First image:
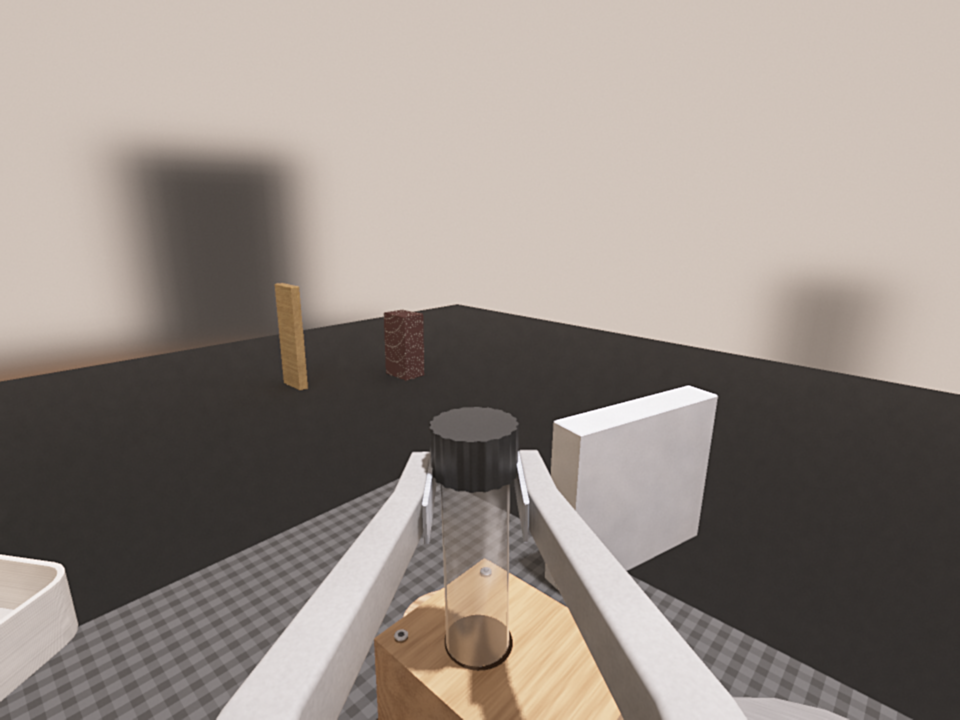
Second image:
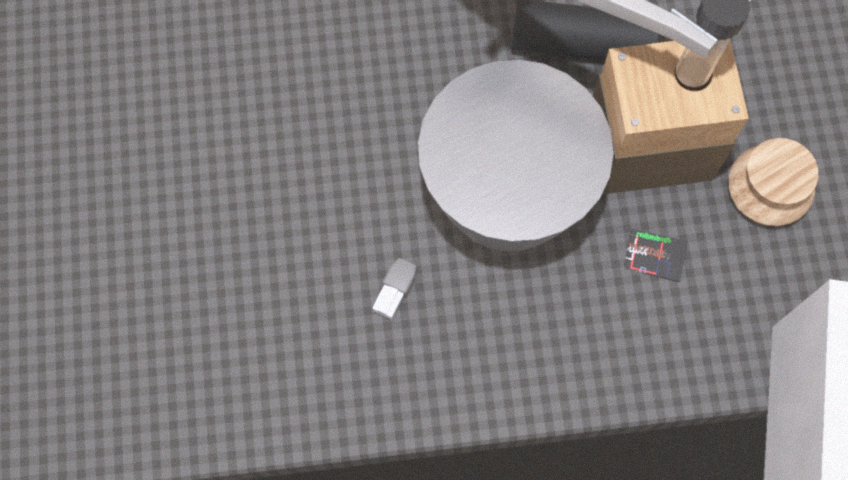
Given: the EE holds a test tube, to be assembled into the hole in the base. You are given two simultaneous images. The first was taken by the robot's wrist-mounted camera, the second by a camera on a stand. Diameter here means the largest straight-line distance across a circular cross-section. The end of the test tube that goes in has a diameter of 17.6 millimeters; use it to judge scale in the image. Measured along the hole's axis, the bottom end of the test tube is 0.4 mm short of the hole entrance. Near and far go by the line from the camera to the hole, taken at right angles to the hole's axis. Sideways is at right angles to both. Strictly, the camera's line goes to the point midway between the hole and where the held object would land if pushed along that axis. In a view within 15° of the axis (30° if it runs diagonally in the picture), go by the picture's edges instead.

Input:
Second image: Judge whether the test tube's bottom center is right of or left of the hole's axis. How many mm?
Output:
1 mm left

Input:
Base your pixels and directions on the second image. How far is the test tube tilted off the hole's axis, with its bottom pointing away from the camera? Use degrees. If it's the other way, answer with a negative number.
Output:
-1

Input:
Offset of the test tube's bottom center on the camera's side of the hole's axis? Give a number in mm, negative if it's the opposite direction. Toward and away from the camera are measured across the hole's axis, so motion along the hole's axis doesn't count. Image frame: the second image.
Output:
-1

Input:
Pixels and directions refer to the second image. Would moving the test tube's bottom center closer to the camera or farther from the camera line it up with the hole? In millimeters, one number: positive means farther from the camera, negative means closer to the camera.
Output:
-1
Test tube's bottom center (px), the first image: [477, 642]
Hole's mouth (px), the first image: [478, 640]
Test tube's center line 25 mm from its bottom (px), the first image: [476, 566]
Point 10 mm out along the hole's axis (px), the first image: [479, 611]
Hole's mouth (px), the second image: [693, 74]
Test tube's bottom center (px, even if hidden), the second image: [692, 72]
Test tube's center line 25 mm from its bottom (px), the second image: [704, 48]
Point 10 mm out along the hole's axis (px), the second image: [697, 65]
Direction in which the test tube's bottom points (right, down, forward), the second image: [-0.01, 0.32, 0.95]
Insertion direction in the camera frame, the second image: [0.01, 0.30, 0.95]
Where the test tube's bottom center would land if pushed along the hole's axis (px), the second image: [692, 72]
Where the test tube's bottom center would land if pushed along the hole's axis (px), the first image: [477, 643]
